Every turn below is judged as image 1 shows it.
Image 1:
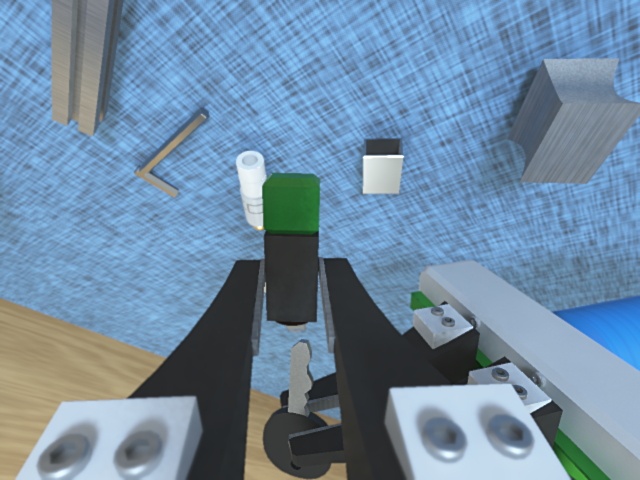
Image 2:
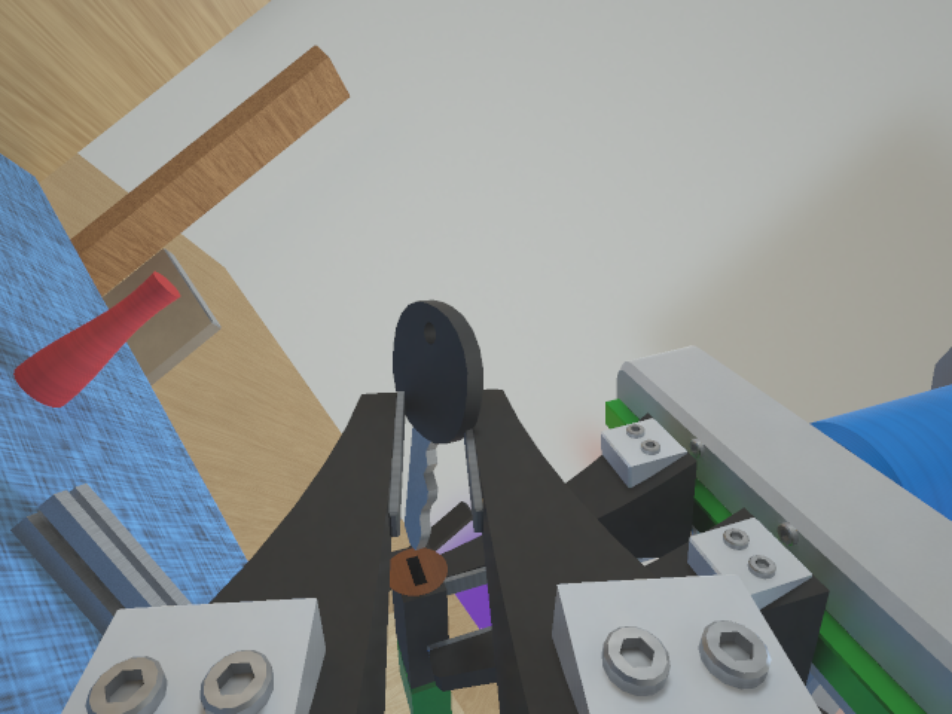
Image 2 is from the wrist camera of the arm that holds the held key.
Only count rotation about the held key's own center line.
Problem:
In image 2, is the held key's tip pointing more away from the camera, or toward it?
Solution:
Away
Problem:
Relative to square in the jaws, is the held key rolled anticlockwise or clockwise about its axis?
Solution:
Clockwise
